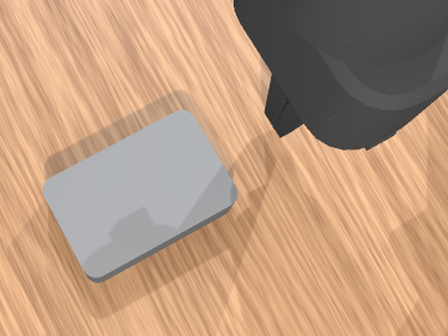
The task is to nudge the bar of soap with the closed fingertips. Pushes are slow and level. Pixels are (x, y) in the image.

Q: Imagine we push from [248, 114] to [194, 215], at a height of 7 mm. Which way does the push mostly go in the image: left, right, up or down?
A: down

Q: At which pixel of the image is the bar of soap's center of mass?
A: [139, 196]

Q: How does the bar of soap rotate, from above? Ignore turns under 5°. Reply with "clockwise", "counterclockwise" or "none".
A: clockwise
